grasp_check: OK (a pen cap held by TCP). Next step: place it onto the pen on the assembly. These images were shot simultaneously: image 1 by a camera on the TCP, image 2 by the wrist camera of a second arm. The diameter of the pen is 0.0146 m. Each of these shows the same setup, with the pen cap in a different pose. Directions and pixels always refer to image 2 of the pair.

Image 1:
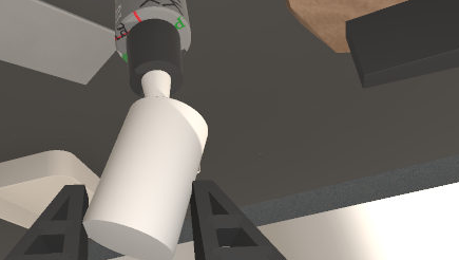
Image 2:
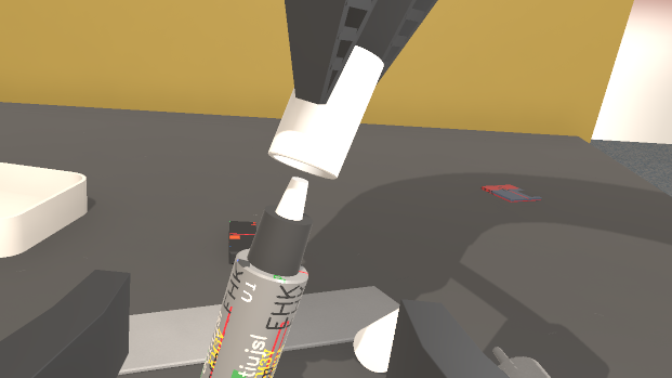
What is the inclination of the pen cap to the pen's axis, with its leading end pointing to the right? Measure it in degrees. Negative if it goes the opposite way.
-4
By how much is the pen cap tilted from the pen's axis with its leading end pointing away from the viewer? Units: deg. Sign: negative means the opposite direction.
-20
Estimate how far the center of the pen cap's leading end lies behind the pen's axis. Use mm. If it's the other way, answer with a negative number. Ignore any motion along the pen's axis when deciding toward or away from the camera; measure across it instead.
-1.8
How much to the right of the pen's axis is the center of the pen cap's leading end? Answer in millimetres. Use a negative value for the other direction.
-0.7
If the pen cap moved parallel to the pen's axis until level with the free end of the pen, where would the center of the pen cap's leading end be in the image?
(297, 180)

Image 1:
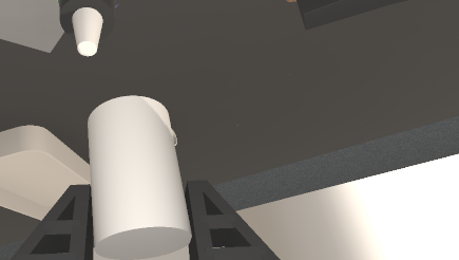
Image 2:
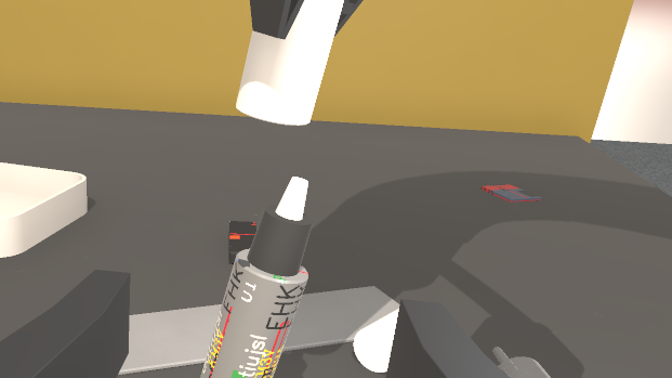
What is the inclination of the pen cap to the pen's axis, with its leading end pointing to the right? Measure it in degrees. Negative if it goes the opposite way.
2
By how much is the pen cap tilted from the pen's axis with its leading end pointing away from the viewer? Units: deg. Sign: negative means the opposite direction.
2
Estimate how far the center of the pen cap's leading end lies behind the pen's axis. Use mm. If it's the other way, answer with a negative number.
-3.9
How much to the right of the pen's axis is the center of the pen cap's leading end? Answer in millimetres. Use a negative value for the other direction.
-11.4
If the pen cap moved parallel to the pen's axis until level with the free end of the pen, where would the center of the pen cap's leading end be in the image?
(255, 171)
